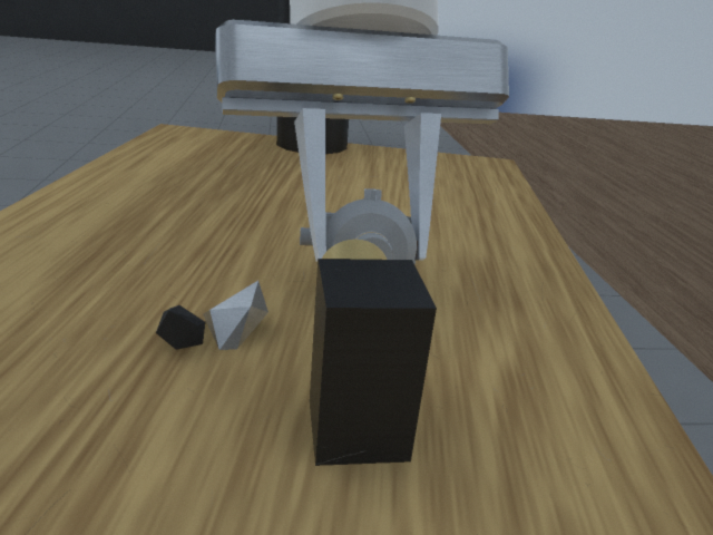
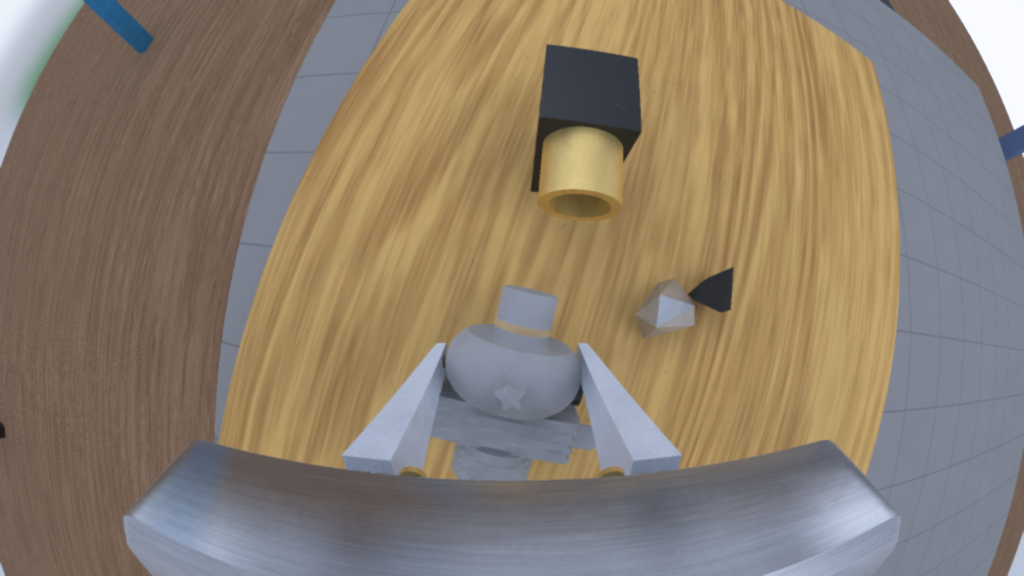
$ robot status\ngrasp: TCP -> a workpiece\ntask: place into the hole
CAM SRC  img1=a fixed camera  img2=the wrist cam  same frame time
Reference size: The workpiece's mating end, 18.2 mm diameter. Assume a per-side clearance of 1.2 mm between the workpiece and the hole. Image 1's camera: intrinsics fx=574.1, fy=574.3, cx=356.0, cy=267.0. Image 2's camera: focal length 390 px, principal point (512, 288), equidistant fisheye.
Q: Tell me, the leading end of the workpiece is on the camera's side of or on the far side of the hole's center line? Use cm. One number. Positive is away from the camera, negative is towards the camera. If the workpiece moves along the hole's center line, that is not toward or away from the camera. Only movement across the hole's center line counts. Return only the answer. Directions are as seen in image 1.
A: 1.11
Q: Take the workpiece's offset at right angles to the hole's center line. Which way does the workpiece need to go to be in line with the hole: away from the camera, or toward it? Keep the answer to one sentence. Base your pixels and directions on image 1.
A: It needs to go toward the camera.
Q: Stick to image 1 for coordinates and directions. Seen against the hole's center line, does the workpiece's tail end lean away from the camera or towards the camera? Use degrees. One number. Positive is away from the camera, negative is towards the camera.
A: 15
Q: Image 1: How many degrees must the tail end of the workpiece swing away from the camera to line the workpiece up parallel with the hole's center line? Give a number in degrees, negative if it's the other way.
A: -15
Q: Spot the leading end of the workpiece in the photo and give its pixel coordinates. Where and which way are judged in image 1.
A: (372, 257)
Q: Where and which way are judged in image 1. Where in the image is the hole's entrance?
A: (353, 272)
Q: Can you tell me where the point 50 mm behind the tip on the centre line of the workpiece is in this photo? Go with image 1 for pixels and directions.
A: (366, 238)
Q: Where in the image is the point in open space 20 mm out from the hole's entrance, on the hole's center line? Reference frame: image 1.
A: (347, 250)
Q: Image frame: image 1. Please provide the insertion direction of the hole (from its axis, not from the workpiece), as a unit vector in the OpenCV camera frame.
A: [0.13, 0.45, -0.88]
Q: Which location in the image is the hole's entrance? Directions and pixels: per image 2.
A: (579, 206)
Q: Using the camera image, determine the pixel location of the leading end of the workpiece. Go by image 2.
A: (530, 291)
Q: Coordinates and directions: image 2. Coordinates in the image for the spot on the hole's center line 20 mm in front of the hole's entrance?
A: (575, 266)
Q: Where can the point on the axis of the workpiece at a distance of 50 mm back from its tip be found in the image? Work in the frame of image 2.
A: (498, 430)
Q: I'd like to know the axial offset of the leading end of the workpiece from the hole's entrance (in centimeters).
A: 2.80 cm
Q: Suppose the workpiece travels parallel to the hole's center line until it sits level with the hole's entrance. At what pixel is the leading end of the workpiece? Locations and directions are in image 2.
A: (539, 209)
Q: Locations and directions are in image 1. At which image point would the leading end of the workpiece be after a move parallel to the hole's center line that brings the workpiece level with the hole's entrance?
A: (384, 288)
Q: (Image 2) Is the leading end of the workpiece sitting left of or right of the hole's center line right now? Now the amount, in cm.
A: left, 1.33 cm
